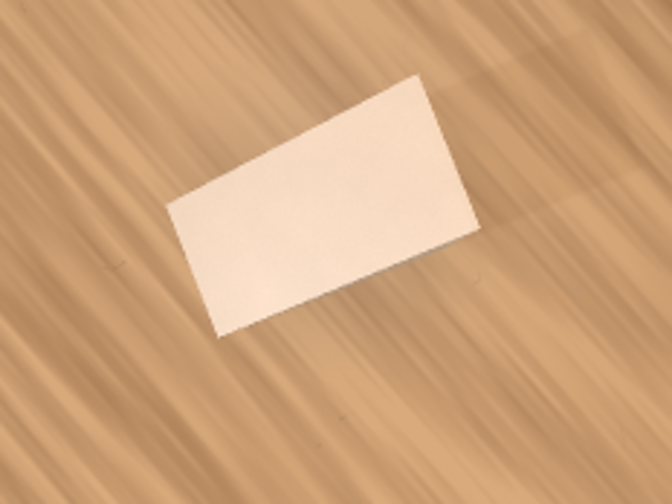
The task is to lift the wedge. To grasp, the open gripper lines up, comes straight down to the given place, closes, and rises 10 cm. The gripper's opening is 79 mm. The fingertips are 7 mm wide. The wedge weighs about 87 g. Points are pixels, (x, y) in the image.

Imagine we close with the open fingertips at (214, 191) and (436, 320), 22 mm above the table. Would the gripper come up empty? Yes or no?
Yes
